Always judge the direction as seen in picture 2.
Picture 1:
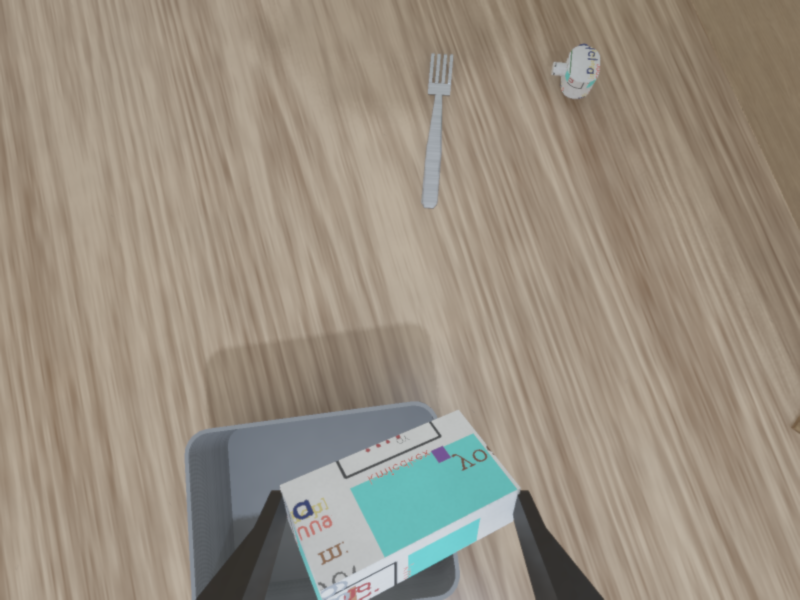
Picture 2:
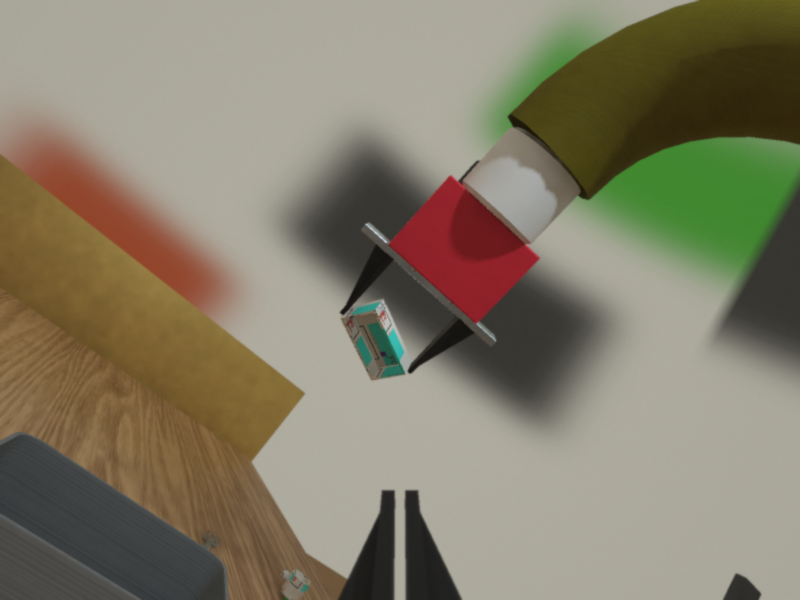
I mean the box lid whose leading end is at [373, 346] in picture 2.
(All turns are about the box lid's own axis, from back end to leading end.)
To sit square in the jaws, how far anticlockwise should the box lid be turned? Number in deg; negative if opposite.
+28
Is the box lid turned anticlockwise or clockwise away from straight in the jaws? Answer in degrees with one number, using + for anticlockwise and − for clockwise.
-28
